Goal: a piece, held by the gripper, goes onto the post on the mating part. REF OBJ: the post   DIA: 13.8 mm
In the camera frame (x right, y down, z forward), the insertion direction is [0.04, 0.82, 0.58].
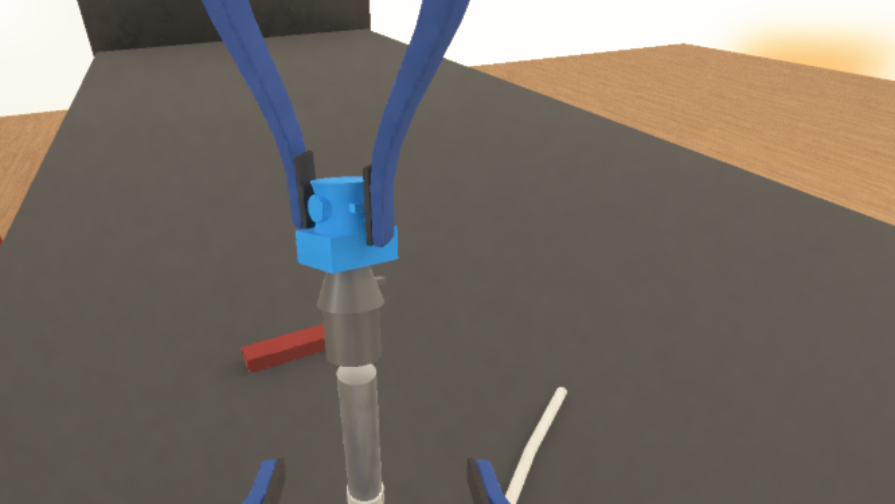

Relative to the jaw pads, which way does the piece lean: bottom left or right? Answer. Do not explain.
Right
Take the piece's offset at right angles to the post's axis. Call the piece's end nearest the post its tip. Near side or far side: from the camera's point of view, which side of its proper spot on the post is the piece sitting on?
Near side
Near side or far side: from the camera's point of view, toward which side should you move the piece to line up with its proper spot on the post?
Far side
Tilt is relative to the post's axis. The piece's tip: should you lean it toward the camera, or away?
away
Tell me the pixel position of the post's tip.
[356, 372]
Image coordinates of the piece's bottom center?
[353, 356]
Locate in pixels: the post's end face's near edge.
[357, 385]
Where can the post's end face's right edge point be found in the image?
[376, 370]
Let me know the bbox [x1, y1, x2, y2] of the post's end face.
[336, 360, 376, 385]
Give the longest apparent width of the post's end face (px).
40
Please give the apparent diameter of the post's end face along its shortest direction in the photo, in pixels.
25
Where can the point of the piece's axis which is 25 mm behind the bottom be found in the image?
[349, 284]
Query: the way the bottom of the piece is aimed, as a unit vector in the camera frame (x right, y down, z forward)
[0.04, 0.93, 0.35]
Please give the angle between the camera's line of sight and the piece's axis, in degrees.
67.2
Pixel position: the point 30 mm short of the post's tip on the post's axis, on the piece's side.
[351, 298]
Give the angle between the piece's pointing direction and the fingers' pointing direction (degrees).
14.5
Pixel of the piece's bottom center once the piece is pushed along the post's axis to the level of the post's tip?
[355, 376]
